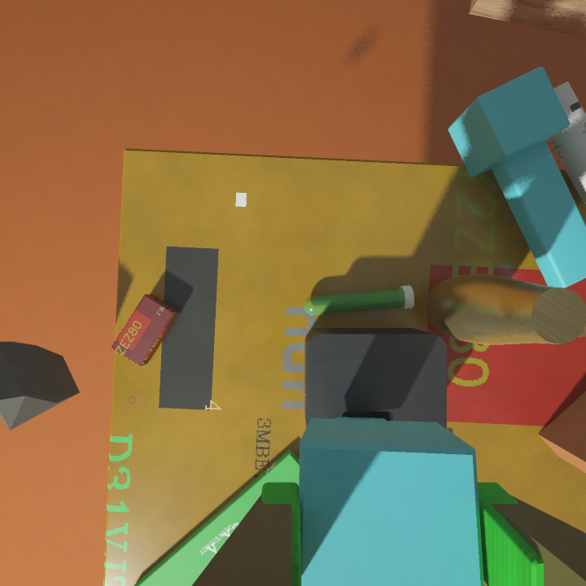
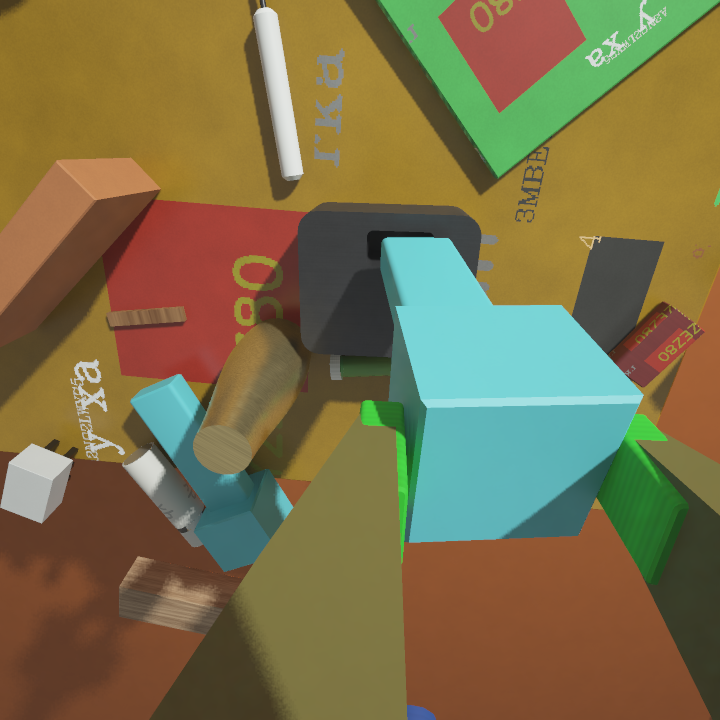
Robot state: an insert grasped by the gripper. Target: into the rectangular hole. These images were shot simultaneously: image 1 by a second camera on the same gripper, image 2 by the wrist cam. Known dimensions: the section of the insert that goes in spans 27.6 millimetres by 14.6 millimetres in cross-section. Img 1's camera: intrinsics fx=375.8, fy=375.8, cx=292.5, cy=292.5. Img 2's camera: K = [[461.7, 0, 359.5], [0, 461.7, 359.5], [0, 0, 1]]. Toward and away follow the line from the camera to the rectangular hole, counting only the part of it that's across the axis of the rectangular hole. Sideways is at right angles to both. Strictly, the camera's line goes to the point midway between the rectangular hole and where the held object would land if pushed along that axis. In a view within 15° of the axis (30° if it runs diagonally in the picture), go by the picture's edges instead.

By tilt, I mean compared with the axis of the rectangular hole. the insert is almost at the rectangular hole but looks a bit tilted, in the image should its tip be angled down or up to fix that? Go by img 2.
its tip should be angled down.

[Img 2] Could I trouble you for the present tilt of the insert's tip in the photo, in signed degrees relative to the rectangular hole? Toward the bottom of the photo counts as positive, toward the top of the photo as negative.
-9°

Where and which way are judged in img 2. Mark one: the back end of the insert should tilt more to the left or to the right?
left

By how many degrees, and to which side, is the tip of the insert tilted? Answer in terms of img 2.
7° to the left

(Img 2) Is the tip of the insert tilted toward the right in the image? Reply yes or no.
no

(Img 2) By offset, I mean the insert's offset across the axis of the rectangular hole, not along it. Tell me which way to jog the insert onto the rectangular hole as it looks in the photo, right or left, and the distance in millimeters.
Left, 5.9 millimeters
